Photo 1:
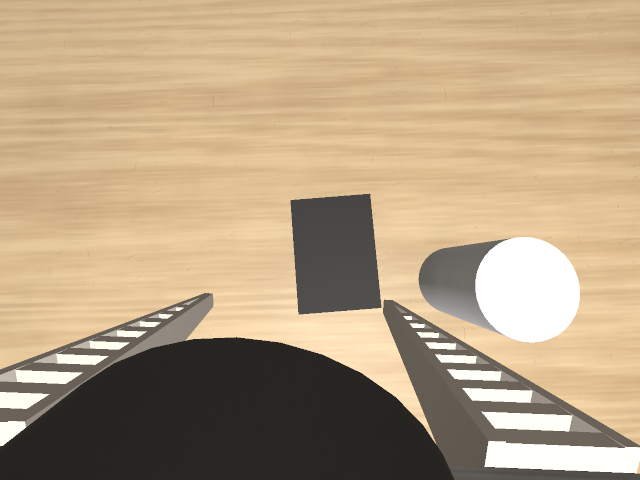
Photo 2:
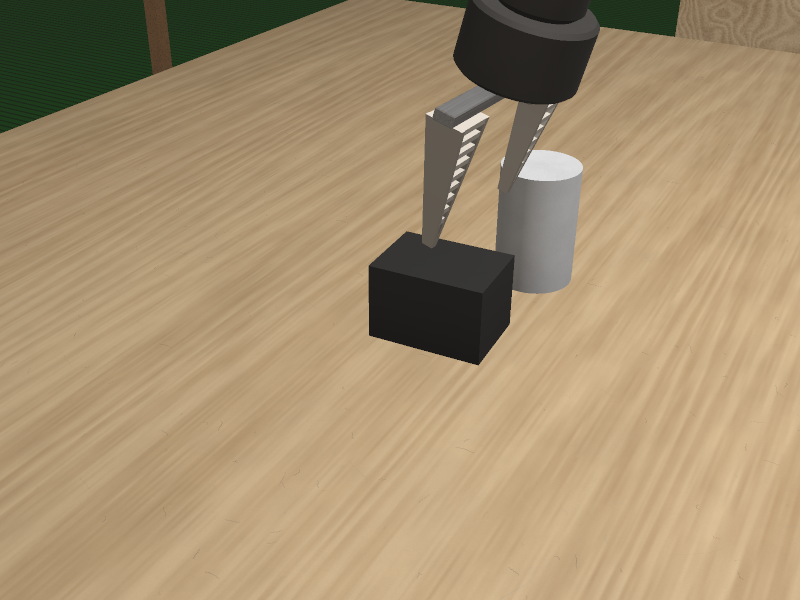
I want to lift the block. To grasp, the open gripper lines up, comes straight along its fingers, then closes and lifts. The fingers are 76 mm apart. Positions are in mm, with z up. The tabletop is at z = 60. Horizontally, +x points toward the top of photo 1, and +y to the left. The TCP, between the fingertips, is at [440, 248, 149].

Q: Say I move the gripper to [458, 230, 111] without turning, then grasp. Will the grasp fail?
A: Yes

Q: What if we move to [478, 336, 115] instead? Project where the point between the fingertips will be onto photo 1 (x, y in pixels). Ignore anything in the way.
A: [153, 228]

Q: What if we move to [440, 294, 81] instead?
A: [239, 289]

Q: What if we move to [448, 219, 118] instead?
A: [353, 280]

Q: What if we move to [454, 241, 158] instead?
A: [312, 271]

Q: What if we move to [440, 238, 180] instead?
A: [318, 315]

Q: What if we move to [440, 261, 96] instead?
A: [285, 291]

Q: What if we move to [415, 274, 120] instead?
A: [254, 342]
